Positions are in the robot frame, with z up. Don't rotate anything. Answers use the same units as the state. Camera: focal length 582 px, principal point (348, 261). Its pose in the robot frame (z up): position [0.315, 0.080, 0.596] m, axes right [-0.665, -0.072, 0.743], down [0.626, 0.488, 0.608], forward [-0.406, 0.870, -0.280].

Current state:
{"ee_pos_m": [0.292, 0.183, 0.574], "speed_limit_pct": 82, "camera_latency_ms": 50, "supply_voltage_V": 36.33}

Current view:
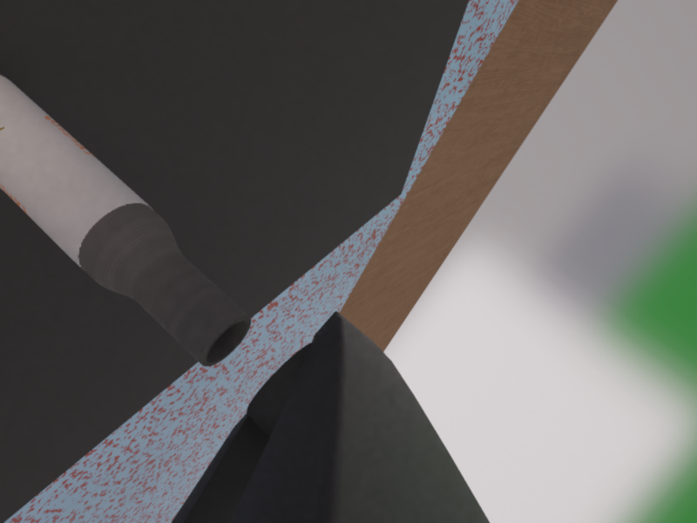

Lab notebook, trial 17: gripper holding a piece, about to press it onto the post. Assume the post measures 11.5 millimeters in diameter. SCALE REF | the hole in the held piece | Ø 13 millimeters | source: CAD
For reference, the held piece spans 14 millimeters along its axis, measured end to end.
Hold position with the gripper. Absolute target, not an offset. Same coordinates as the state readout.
[0.292, 0.183, 0.574]
